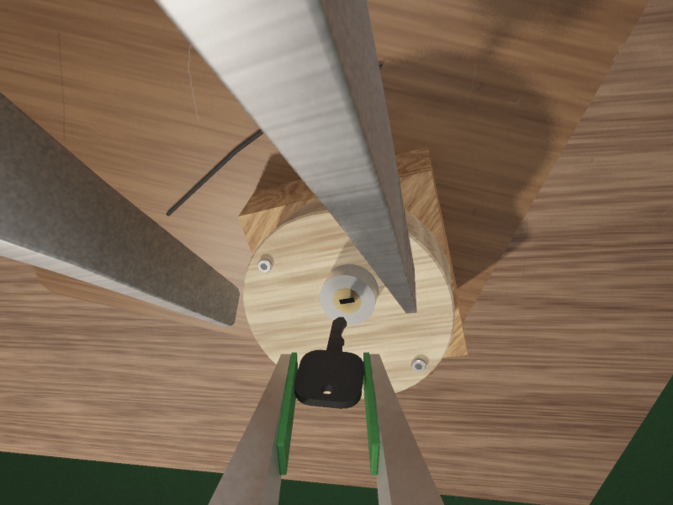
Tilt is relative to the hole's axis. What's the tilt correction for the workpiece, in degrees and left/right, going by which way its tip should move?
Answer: 6° right

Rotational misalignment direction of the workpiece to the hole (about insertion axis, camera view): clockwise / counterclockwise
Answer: clockwise

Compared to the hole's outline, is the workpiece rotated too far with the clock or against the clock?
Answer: with

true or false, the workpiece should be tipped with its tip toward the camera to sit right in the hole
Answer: false

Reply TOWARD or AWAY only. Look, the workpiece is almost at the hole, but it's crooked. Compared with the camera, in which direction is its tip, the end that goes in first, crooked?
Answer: TOWARD

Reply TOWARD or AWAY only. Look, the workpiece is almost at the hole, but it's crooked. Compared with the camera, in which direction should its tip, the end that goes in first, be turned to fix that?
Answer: AWAY

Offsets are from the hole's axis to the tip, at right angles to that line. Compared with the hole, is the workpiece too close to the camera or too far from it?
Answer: Too far

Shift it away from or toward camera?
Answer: Toward
